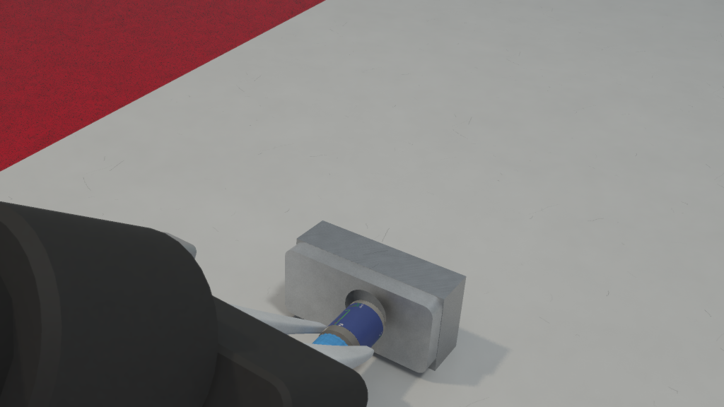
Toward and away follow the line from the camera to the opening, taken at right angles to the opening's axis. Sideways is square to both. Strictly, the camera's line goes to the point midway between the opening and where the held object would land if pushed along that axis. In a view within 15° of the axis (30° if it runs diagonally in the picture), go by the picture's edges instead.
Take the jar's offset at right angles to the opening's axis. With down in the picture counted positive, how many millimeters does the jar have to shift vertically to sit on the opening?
-3.4 mm
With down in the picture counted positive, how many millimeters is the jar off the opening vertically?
3.4 mm
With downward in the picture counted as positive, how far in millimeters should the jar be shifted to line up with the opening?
-3.4 mm
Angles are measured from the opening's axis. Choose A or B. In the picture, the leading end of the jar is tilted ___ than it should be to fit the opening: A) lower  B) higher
B
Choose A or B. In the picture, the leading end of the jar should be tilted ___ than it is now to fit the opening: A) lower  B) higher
A
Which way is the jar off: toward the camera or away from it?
Toward the camera, 4.4 mm.
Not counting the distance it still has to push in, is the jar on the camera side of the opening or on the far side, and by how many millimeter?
On the camera side, 4.4 mm.
